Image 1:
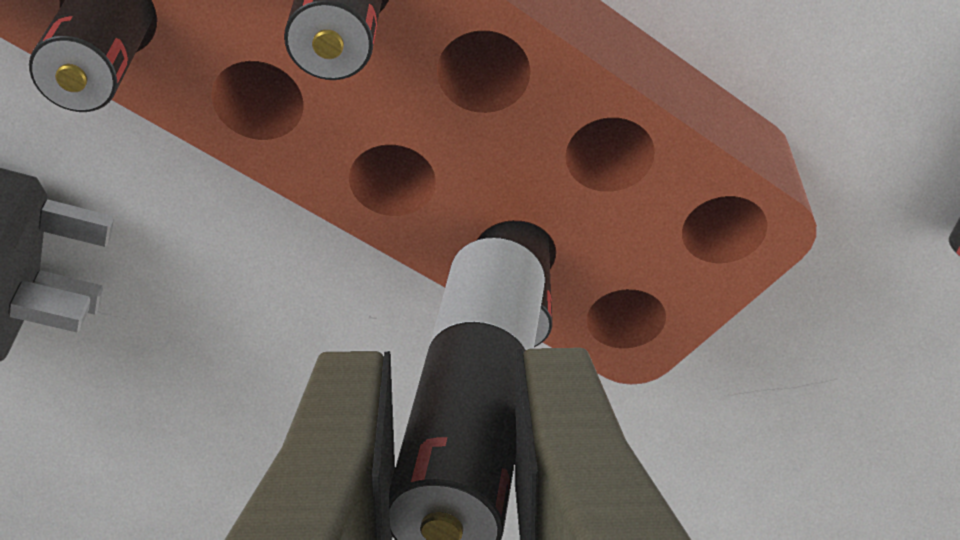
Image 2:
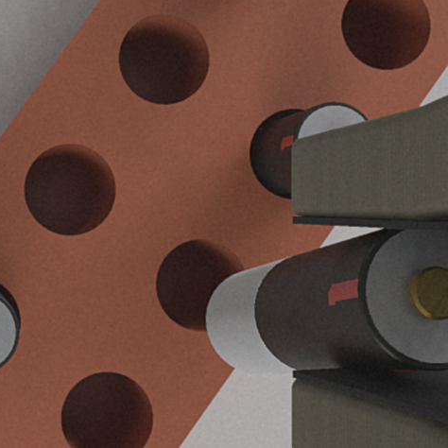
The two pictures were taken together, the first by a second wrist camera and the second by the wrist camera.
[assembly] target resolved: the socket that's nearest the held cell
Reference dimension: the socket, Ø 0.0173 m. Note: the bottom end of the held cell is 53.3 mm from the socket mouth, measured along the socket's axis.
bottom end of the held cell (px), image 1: (497, 276)
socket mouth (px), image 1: (483, 72)
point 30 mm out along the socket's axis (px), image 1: (481, 164)
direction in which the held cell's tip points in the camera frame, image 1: [0.14, -0.58, 0.80]
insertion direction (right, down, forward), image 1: [0.02, -0.63, 0.77]
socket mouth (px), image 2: (201, 285)
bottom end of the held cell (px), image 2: (255, 321)
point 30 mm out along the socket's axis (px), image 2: (243, 292)
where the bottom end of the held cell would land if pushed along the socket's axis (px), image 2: (178, 300)
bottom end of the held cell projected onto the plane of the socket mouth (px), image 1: (498, 93)
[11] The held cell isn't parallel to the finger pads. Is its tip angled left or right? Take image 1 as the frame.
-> right
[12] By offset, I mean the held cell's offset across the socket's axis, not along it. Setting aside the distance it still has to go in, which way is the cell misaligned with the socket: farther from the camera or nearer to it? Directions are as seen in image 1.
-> Farther
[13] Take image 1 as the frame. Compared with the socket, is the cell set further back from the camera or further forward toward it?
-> Further back
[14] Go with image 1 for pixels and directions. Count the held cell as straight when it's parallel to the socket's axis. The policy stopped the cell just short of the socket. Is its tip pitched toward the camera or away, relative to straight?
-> Its tip is pitched away from the camera.
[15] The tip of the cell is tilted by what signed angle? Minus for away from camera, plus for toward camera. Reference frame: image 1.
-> -4°
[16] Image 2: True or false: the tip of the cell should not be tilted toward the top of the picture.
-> False
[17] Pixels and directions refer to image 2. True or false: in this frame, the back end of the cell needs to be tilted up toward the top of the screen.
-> False
